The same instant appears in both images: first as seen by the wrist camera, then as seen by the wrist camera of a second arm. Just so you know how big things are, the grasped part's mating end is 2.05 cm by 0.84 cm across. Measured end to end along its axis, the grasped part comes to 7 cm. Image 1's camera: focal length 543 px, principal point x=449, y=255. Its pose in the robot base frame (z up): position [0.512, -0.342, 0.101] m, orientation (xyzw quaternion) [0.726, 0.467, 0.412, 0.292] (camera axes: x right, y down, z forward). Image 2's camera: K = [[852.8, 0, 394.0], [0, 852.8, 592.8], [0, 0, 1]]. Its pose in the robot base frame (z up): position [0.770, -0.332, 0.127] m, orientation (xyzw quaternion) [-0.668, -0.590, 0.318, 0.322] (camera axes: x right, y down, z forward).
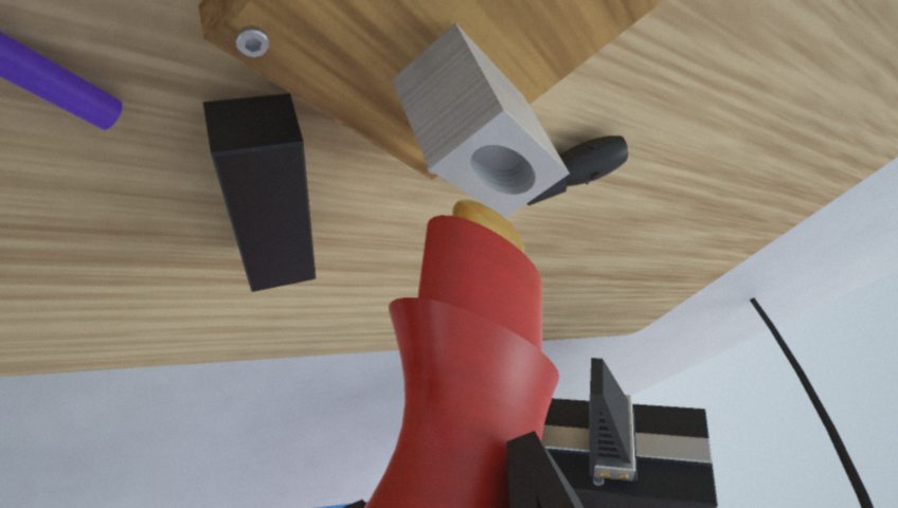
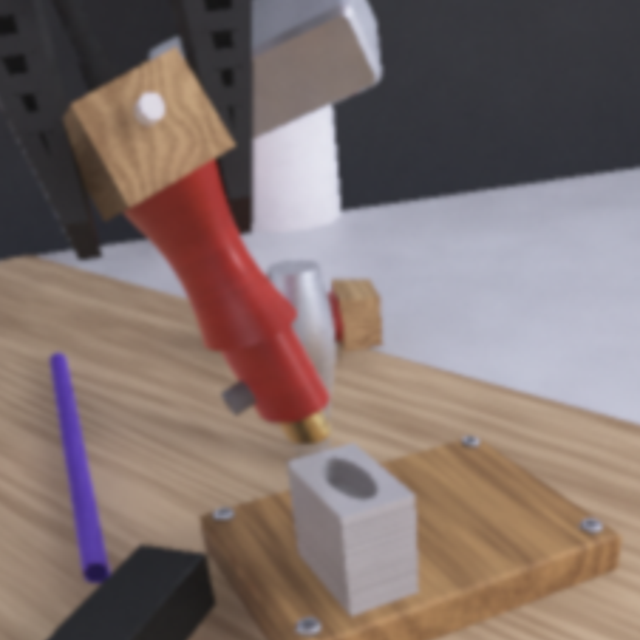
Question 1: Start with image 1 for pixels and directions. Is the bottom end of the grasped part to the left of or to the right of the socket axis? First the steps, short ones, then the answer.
Tip at x=490, y=226, socket at x=504, y=171
Gap along the axis ≈ 11.0 mm
Pushed straight in, it lands at x=469, y=183
Its miss has a component of 36.7 px to the left
Scale that way ≈ 5.04 px/mm
Offset = 36.7 / 5.04 = 7.3 mm
Answer: Left

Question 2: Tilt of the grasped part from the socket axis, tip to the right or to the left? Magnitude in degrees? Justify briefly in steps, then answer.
Tip at x=490, y=226
30 mm back along its center line: x=481, y=380
If it were straight, that would be at x=557, y=371
The difference has a component of 70.7 px to the left
At about 6.16 px/mm, that's 70.7 / 6.16 = 11.5 mm
Its tail end leans asin(11.5 / 30) = 23° that way, so its tip points to the right
Answer: Right, 23°

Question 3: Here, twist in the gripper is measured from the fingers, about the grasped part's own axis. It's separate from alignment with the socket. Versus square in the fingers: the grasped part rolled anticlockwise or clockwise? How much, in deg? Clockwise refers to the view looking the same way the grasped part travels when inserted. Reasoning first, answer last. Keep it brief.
Across its tip, its midline runs from x=473, y=232 to x=507, y=220
Square in the fingers, that would run from x=470, y=230 to x=509, y=223
So it's rolled about 12° anticlockwise
Answer: Anticlockwise, 12°

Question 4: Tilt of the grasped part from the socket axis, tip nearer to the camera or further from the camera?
Further

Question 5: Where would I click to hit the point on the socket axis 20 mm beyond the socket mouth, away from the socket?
x=546, y=251

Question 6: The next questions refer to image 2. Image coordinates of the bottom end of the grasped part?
x=309, y=432

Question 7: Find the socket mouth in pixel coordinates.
x=348, y=477

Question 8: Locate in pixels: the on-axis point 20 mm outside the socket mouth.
x=340, y=392

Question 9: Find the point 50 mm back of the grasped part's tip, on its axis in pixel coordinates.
x=176, y=204

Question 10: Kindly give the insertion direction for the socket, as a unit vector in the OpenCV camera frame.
[0.05, 0.81, 0.59]

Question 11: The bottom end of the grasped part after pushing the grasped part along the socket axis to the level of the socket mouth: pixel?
x=314, y=478
